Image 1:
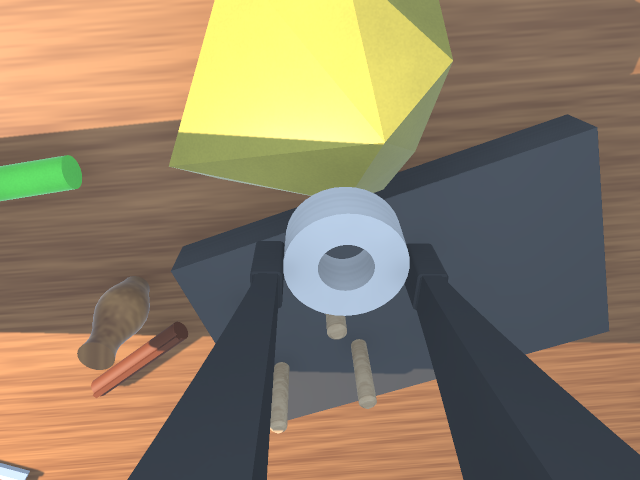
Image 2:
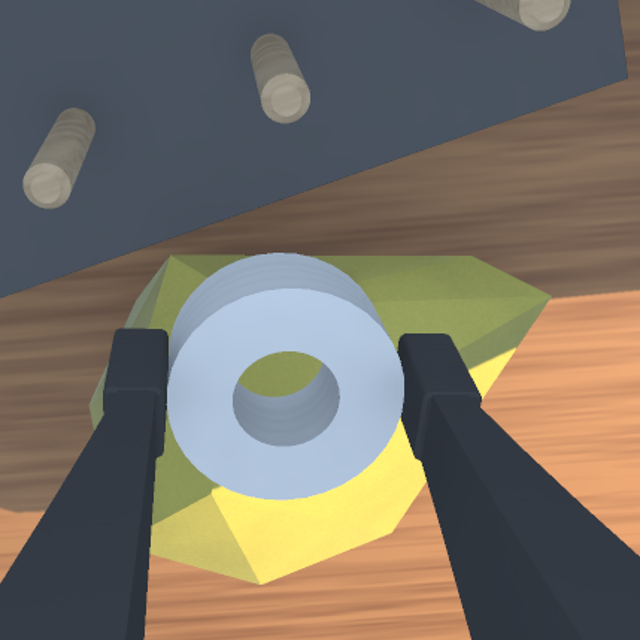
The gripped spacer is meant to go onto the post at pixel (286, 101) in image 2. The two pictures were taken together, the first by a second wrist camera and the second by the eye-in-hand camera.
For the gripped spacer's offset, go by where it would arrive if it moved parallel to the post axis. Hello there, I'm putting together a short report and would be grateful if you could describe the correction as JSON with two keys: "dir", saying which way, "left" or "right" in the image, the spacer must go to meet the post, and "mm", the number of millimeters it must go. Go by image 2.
{"dir": "right", "mm": 9}
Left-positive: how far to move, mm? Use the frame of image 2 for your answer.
-9 mm
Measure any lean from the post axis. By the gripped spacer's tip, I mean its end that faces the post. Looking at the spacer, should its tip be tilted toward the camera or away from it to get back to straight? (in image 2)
toward
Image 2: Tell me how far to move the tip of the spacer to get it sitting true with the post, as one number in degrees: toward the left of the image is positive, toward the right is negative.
-2°
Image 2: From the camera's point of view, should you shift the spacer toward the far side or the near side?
The near side
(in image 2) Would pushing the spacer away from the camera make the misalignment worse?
Yes
